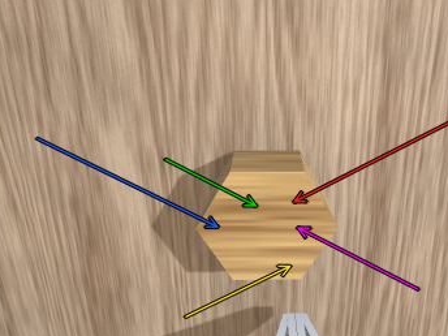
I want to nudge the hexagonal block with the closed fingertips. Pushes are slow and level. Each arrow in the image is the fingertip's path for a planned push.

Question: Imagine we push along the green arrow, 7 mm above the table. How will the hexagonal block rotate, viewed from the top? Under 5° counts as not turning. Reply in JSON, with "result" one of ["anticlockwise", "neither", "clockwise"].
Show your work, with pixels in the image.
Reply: The push goes from [165, 159] to [255, 205].
In the image, it goes mostly right.
The center of mass is at [267, 213].
The push's line passes through the center of mass.
Pushing right, through the center of mass, slides it with almost no turn.
Answer: {"result": "neither"}
